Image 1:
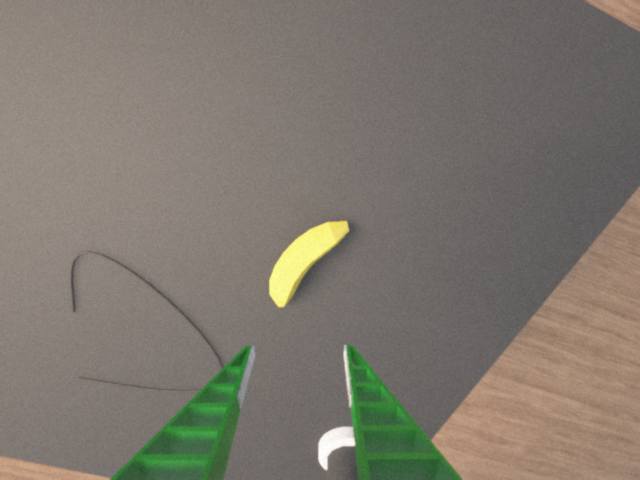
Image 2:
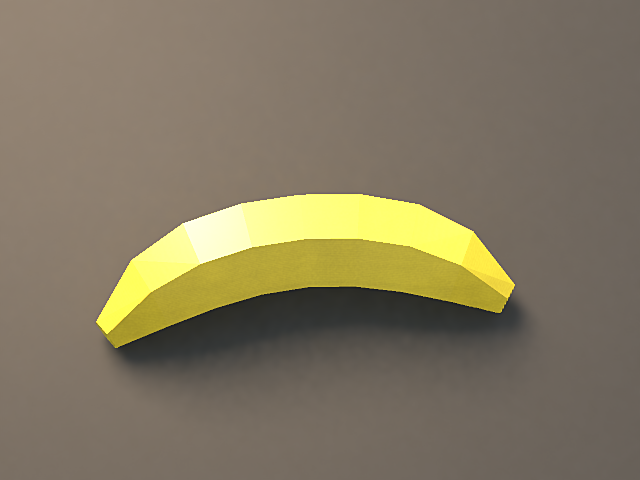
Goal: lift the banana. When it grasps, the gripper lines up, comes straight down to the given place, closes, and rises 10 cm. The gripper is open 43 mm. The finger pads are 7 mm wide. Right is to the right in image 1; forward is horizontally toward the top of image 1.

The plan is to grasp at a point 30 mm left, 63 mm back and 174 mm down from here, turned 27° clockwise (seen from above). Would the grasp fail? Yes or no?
No
